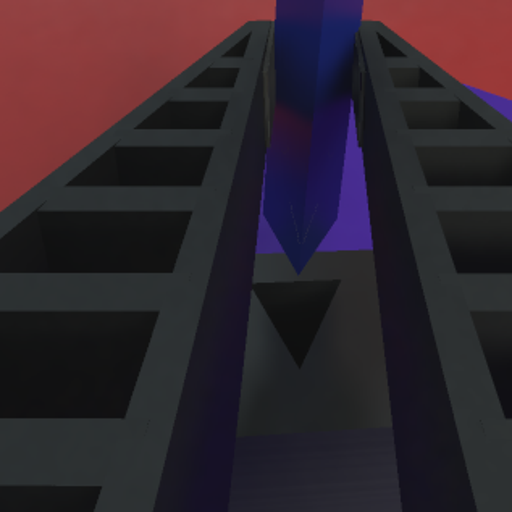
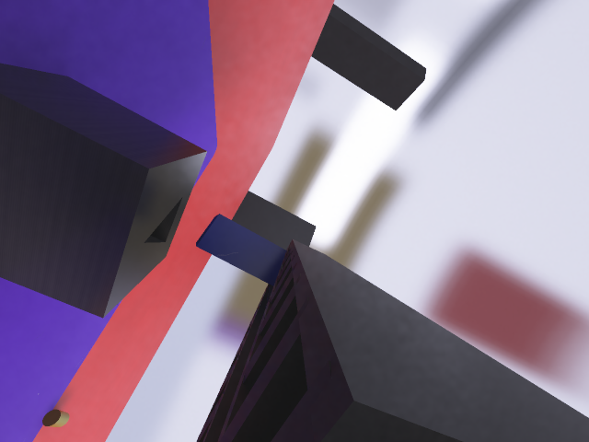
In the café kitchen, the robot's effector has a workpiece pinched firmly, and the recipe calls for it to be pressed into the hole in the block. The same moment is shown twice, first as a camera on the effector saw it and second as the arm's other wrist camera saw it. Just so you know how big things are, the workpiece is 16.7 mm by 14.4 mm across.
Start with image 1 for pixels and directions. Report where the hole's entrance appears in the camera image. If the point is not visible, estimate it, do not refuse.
(296, 307)
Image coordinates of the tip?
(299, 237)
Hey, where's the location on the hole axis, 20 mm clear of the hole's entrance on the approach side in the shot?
(299, 233)
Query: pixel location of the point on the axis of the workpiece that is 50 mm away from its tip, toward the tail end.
(318, 27)
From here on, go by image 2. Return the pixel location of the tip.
(203, 234)
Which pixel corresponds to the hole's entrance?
(165, 226)
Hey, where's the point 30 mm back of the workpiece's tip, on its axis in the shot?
(273, 271)
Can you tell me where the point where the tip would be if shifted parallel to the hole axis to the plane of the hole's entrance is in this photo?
(174, 220)
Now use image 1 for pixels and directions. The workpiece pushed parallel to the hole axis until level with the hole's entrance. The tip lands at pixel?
(297, 277)
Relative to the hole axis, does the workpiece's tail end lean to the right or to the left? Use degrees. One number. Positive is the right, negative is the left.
3
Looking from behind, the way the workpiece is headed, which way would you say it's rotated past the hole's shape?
Clockwise.
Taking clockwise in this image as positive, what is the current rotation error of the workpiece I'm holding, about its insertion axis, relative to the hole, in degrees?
+4°
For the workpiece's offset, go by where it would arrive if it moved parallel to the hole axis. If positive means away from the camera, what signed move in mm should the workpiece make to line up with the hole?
-6.8 mm
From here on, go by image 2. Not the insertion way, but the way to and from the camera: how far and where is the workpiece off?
5.9 mm too far from the camera
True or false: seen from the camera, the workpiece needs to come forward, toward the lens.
True
